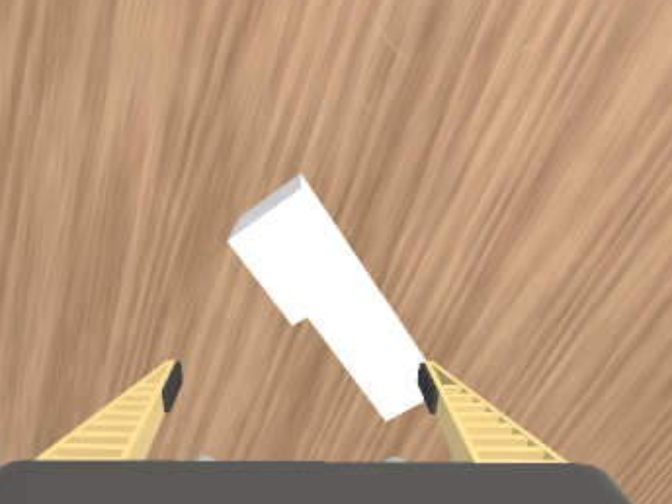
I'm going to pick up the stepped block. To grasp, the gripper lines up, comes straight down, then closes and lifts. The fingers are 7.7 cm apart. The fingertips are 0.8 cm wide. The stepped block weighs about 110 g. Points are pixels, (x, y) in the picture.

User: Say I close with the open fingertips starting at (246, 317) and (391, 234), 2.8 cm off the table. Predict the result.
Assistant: It's held firmly, and lifts cleanly.
